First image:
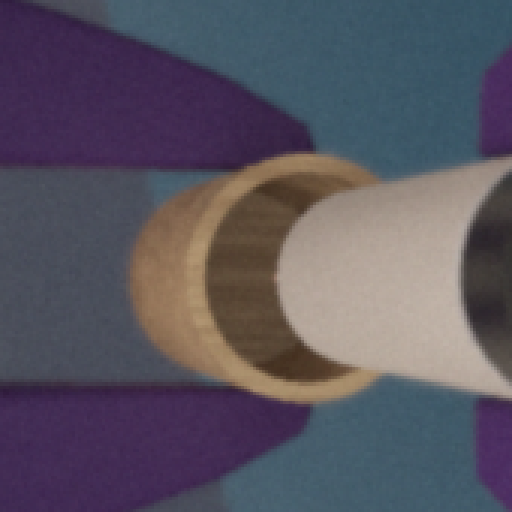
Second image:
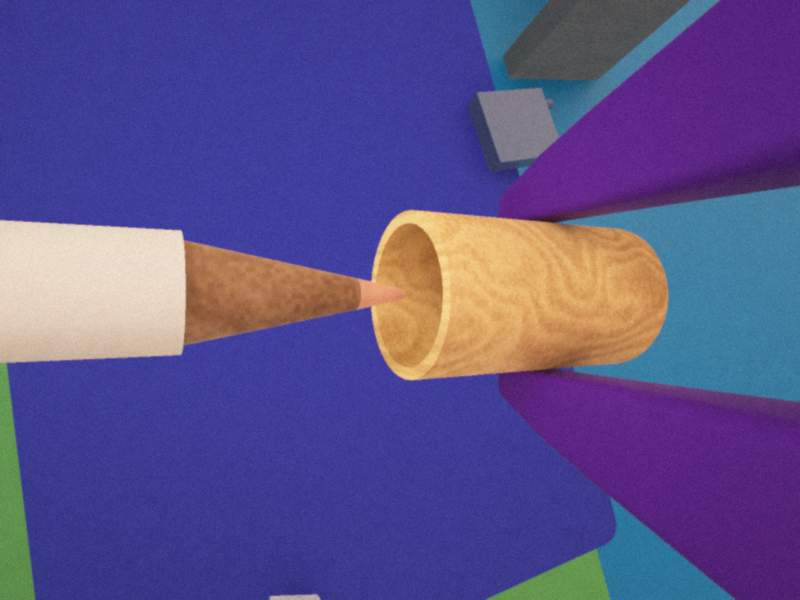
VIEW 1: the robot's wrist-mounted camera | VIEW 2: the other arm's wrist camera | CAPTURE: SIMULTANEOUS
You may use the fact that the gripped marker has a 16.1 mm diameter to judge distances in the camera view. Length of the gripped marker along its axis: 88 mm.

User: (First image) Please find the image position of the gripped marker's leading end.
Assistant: [281, 278]
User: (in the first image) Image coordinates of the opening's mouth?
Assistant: [308, 277]
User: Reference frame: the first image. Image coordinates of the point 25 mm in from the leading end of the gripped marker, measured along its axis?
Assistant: [341, 277]
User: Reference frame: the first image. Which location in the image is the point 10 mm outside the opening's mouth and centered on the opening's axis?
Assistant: [331, 277]
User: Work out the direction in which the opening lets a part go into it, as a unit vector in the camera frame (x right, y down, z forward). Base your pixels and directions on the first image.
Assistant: [-0.17, 0.01, 0.99]
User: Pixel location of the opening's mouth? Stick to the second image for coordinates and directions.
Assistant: [405, 295]
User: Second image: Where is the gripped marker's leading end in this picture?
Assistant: [402, 294]
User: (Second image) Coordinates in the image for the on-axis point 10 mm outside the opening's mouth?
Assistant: [349, 294]
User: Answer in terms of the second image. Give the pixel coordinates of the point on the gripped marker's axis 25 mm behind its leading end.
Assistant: [240, 293]
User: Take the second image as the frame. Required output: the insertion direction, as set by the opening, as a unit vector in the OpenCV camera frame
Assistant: [0.89, 0.00, 0.46]
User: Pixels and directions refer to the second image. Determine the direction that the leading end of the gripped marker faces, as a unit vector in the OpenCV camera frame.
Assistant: [0.89, 0.00, 0.46]
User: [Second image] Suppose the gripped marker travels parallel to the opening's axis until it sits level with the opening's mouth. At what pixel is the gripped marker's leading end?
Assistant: [415, 294]
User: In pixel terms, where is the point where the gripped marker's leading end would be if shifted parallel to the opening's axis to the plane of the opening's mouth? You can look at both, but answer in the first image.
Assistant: [276, 278]
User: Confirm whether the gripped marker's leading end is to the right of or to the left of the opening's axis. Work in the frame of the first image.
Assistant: left
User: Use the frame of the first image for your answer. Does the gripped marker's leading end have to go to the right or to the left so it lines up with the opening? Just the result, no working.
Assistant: right
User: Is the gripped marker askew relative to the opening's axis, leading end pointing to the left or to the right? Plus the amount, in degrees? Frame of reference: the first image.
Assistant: 0°
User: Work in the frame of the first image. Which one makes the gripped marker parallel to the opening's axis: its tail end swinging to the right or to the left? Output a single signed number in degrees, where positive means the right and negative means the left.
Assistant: 0
